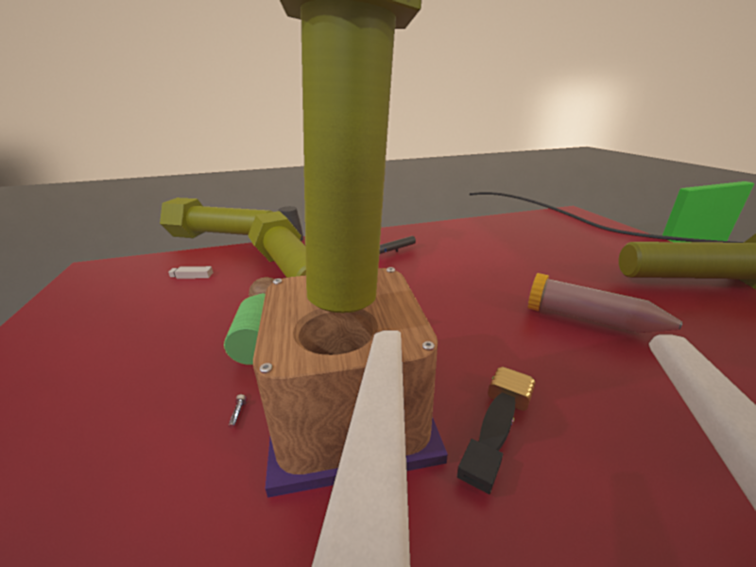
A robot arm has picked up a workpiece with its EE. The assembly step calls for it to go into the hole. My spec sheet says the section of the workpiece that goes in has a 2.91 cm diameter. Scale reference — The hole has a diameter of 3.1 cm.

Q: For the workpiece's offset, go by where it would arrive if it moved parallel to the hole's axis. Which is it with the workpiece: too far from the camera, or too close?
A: Too far from the camera, 7.1 mm.
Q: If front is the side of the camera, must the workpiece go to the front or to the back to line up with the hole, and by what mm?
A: To the front, 7.1 mm.
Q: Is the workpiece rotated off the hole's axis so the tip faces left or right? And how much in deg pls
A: left, 5 degrees
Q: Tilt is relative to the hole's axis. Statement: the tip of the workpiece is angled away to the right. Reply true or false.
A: false
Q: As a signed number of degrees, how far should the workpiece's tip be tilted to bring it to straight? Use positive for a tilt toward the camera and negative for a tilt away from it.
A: -3°
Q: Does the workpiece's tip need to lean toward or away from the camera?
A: It needs to lean away from the camera.
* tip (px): [341, 298]
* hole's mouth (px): [335, 327]
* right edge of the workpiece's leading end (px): [370, 298]
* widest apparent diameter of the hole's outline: 75 px
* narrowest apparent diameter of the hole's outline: 43 px
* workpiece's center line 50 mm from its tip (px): [344, 175]
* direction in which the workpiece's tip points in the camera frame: [-0.06, 0.91, 0.42]
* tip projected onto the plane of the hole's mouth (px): [343, 317]
